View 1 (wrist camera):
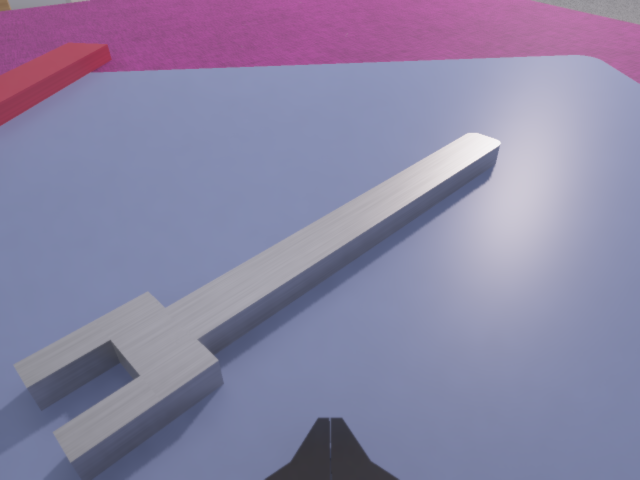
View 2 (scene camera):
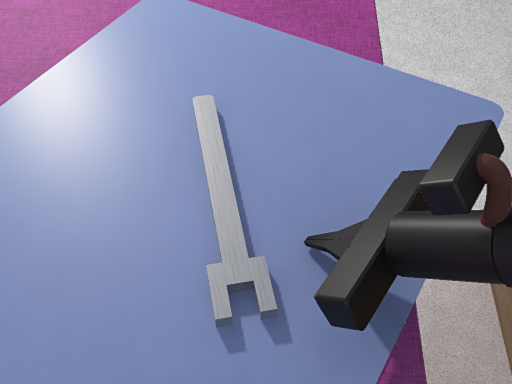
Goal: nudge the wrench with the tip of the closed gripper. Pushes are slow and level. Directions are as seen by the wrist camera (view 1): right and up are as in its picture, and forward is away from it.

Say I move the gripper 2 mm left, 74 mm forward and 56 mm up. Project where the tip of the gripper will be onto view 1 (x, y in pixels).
(322, 237)

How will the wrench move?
It slides along with almost no turn.
